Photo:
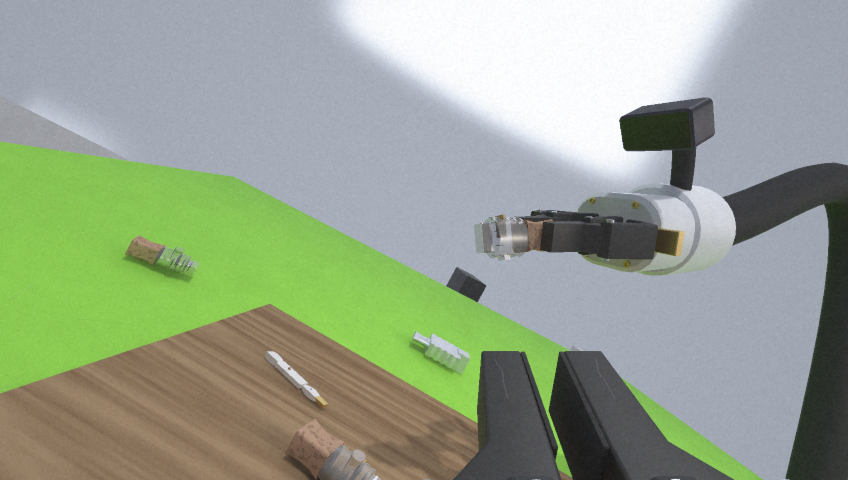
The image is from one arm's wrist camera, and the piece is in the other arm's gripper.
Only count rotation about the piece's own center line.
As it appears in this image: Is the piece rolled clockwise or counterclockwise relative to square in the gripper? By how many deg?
15.2 degrees counterclockwise
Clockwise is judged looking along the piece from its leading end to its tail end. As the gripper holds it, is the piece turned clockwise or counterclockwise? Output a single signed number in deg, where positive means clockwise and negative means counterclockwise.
-15.2
